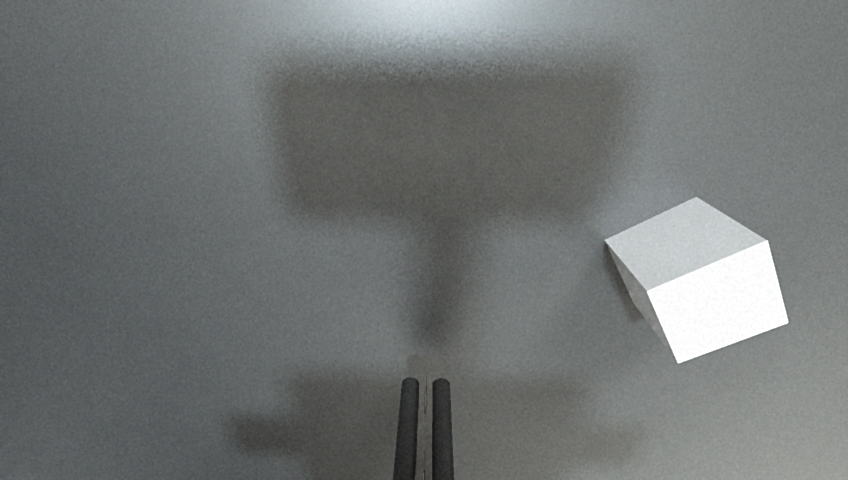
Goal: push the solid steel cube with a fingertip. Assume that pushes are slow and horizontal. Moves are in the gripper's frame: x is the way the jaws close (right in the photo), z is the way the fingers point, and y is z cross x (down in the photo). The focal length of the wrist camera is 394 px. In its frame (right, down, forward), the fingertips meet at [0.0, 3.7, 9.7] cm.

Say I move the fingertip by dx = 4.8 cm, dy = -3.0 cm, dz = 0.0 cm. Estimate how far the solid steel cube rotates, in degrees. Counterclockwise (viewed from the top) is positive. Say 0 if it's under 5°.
0

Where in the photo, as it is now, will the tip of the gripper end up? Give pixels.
[657, 292]

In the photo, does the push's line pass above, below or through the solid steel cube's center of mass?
Through it

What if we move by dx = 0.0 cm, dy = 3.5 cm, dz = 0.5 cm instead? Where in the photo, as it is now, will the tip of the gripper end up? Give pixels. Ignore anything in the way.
[424, 458]

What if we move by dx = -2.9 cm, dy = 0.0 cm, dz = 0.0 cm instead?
[308, 386]

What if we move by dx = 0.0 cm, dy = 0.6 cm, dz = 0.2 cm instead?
[425, 399]
